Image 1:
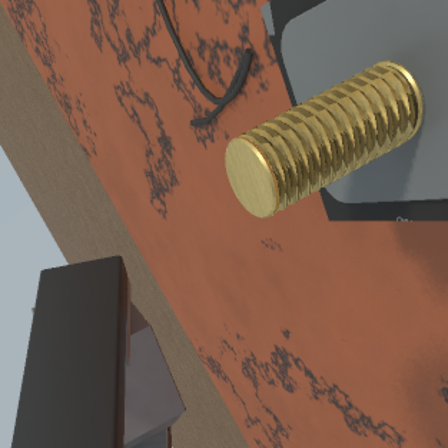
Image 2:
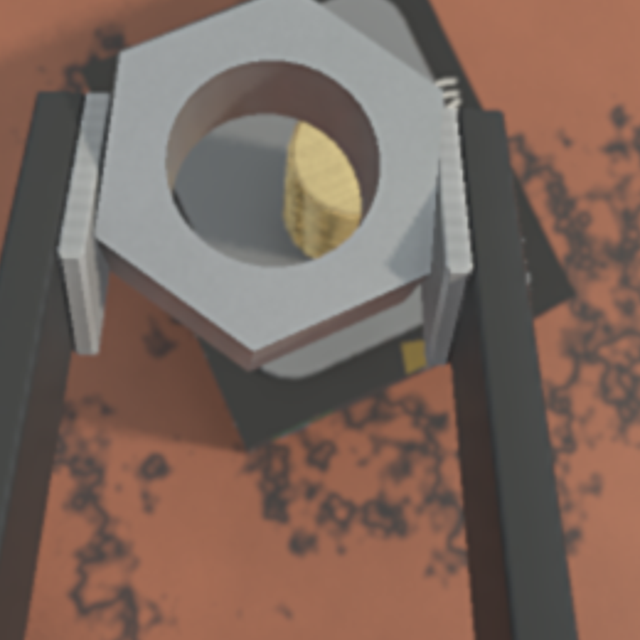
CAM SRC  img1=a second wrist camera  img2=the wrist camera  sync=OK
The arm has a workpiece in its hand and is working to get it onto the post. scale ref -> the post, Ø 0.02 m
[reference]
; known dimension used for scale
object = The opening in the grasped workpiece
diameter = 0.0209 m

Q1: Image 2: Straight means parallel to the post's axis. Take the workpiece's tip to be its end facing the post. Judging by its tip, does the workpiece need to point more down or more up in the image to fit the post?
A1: up
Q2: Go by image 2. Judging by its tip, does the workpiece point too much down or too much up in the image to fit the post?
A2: down
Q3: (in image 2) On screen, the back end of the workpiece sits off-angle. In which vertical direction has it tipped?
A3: Up
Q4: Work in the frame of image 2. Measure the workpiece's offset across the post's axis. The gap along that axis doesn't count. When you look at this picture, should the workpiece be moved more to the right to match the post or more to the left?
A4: right
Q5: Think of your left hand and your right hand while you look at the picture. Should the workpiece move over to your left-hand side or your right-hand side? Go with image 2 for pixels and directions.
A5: It should move over to the right-hand side.
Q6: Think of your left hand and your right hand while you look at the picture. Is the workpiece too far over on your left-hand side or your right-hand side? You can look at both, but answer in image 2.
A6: It's too far over on the left-hand side.
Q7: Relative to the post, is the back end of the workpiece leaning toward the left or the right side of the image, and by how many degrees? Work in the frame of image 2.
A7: Toward the right side, 2 degrees
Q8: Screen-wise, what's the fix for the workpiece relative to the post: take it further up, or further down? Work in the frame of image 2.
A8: Take it further up on the screen.
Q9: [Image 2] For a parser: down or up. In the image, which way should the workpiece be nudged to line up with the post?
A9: up
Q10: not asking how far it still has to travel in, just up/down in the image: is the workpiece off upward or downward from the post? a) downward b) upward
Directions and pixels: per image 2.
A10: a
